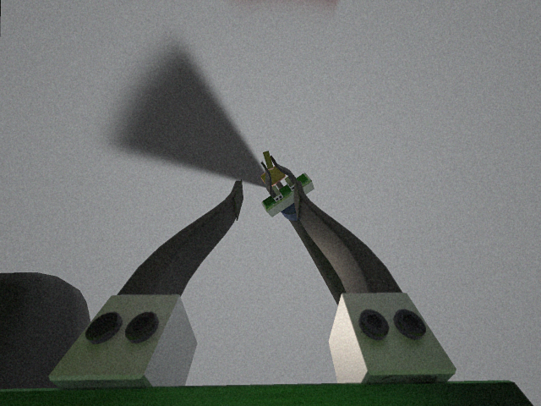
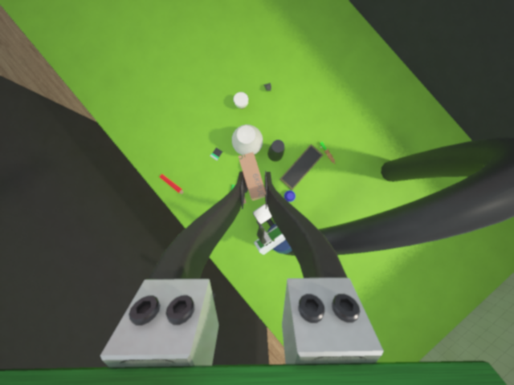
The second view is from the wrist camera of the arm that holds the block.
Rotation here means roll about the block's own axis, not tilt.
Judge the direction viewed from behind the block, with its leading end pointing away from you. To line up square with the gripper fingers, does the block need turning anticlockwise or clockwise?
Clockwise
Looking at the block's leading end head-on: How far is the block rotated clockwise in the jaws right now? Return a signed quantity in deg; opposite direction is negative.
17
